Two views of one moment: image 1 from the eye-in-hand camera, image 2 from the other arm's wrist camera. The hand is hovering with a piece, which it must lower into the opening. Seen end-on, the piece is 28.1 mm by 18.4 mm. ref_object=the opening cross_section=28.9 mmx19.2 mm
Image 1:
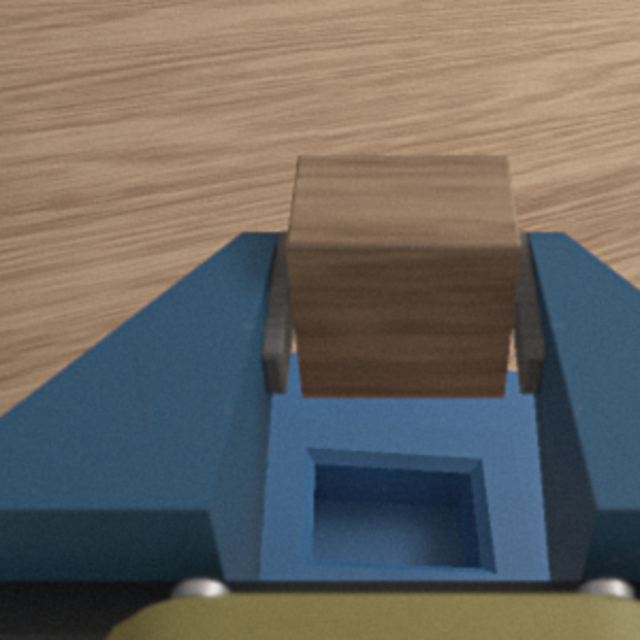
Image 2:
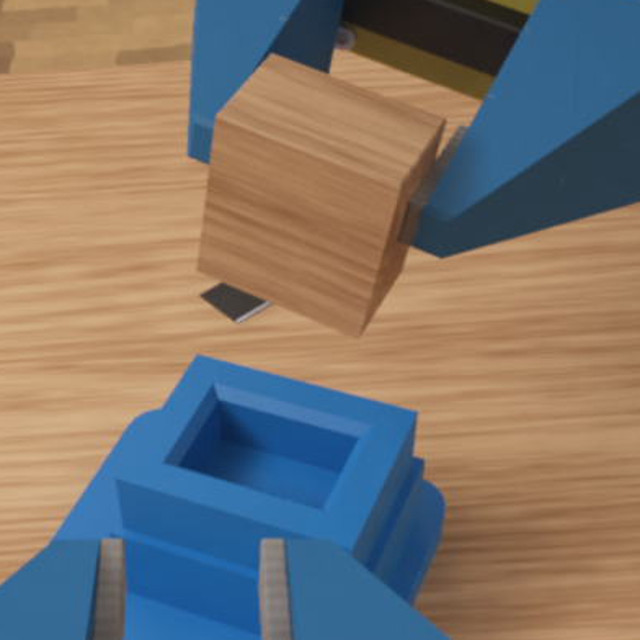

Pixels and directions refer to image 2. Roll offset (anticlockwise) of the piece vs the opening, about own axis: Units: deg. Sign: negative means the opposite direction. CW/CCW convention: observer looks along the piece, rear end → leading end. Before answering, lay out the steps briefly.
Across its leading end, its midline runs from (221, 240) to (380, 306)
Matched to the opening, that would run from (220, 242) to (381, 303)
So it's rolled about 3° clockwise
So: -3
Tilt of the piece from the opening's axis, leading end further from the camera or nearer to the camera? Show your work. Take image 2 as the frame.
Leading end at (300, 272)
20 mm back along its center line: (322, 168)
If it were straight, that would be at (300, 162)
The difference has a component of 4.9 px nearer to the camera
At about 3.91 px/mm, that's 4.9 / 3.91 = 1.3 mm
Its rear end leans asin(1.3 / 20) = 4° that way, so its leading end points further from the camera
So: Further
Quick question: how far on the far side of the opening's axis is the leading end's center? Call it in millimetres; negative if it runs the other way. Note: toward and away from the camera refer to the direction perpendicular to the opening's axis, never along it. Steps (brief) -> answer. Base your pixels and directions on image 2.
Image 2: leading end at (300, 272), opening at (268, 444)
Image 1: leading end at (403, 350), opening at (397, 508)
Let g be the gap along the axis, d the offset away from image 2's camera, and s the offset to the right in image 2
s ≈ 5.6 mm
In image 2 it looks 27.2 mm out along the axis: 0.7 g + 0.71 d - 0.01 s = 27.2
In image 1 it looks 21.5 mm out along the axis: 0.56 g - 0.65 d - 0.52 s = 21.5
Solving: g = 41.1 mm, d = -2.1 mm
So: -2.1
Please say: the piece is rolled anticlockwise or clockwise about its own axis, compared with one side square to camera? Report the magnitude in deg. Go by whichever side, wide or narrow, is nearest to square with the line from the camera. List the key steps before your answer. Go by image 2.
Across its leading end, its midline runs from (221, 240) to (380, 306)
Square to the camera, that would run from (214, 255) to (386, 290)
So it's rolled about 16° clockwise
So: 16° clockwise
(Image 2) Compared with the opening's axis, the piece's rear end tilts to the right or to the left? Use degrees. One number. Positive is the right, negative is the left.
9
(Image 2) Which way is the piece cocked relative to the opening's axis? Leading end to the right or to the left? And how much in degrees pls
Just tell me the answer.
9° left
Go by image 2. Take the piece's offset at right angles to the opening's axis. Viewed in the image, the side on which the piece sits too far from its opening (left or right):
Right
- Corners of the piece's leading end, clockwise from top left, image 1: (311, 305), (494, 305), (504, 400), (302, 400)
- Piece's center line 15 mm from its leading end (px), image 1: (403, 276)
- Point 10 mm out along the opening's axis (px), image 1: (407, 474)
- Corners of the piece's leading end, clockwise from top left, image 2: (246, 209), (401, 272), (358, 341), (196, 272)
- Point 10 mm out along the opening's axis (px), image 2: (267, 405)
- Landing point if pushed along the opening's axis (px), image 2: (298, 451)
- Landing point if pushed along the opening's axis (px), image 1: (363, 507)
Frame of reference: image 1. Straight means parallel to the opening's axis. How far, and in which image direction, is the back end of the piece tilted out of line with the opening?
9° to the left
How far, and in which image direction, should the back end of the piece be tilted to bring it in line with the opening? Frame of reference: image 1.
9° to the right
